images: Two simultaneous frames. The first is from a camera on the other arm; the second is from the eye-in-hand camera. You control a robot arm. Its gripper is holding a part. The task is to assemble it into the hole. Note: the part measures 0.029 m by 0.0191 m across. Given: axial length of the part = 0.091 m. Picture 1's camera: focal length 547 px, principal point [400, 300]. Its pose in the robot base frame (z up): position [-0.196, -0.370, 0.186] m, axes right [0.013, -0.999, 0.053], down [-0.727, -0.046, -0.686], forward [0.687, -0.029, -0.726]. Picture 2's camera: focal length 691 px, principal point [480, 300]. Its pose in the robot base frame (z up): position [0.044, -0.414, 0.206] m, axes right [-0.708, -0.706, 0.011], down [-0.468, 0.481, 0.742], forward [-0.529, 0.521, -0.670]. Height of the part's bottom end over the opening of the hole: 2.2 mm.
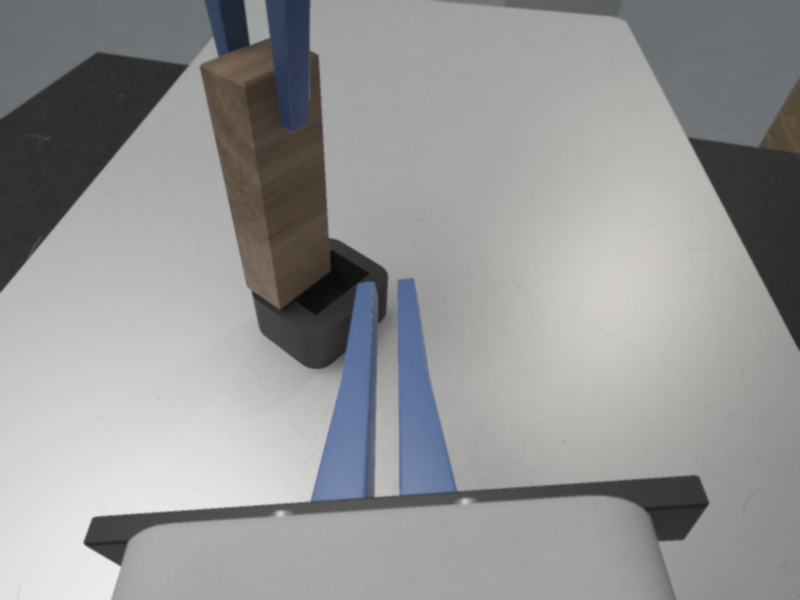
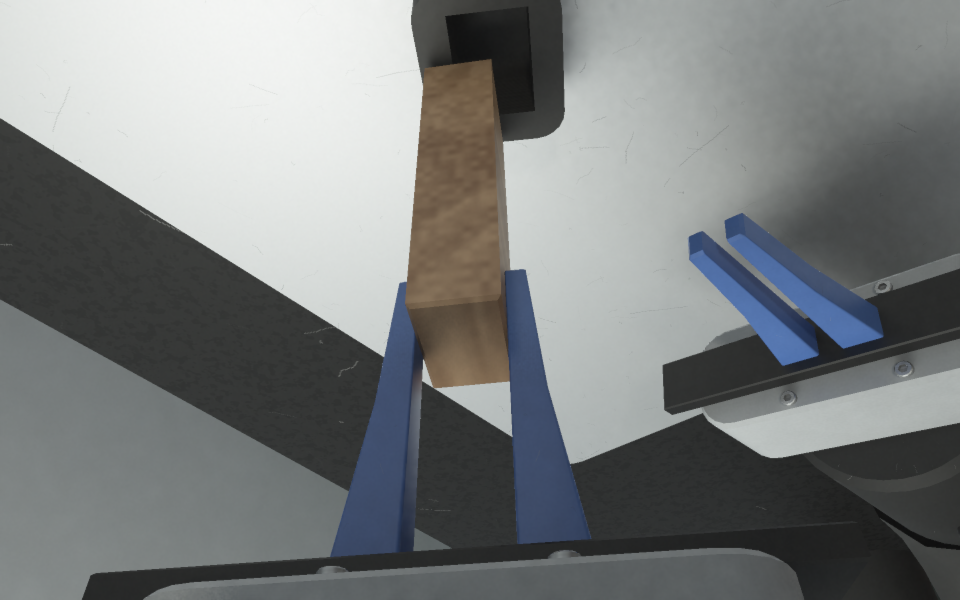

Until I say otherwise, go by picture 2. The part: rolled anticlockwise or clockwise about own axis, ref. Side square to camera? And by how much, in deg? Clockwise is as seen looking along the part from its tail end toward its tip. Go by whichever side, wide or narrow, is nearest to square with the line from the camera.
9 deg anticlockwise
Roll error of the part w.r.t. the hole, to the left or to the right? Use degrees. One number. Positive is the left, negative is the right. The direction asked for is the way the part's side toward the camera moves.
2
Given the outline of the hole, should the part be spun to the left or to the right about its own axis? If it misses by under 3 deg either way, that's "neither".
neither
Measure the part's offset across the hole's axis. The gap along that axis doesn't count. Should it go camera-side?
Yes.
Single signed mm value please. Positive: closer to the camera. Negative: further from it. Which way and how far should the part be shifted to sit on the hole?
11.7
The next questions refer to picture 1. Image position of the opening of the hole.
[324, 280]
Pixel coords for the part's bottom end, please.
[289, 279]
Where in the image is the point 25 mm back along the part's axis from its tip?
[283, 233]
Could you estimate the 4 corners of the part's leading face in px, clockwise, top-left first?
[249, 288], [298, 253], [327, 272], [280, 308]
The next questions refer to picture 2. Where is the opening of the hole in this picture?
[492, 66]
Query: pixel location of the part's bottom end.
[465, 106]
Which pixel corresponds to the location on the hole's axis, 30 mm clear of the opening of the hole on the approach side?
[495, 125]
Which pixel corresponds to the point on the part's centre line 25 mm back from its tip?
[465, 157]
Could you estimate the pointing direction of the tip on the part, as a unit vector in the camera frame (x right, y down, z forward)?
[-0.01, -0.74, 0.67]
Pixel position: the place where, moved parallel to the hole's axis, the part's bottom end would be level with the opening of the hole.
[465, 102]
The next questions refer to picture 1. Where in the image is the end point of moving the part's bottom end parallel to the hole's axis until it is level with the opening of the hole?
[290, 283]
